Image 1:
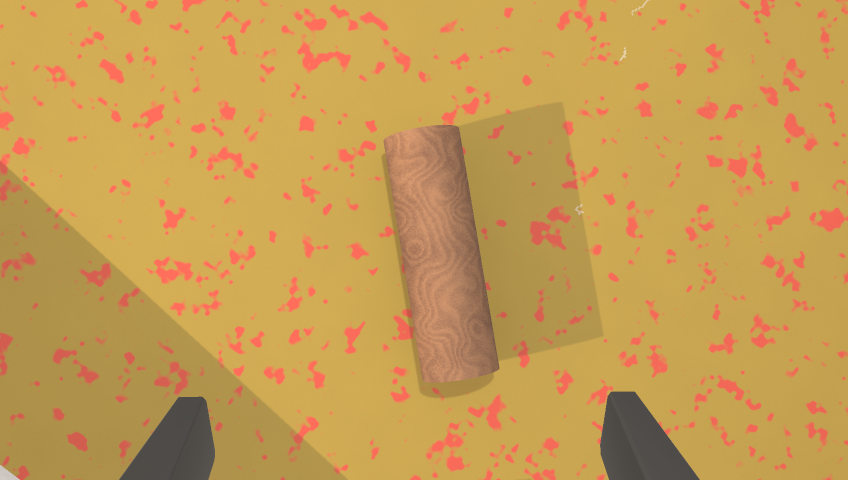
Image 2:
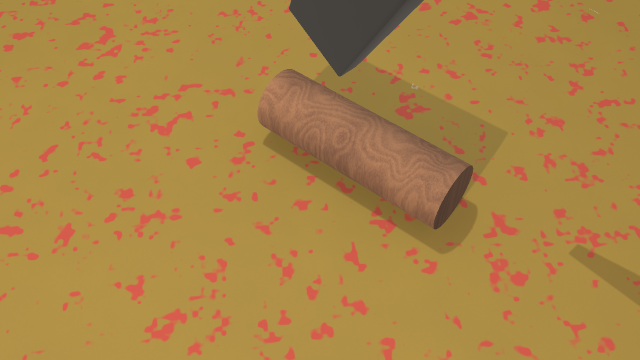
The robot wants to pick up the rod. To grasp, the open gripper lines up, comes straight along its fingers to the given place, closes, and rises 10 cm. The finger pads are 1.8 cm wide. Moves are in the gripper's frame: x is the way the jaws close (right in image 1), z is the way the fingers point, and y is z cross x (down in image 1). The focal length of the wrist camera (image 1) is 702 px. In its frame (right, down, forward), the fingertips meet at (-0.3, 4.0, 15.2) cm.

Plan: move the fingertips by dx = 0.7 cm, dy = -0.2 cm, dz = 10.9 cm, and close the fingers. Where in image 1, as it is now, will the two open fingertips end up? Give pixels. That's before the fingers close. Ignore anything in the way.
(305, 207) and (545, 206)

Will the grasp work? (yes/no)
no
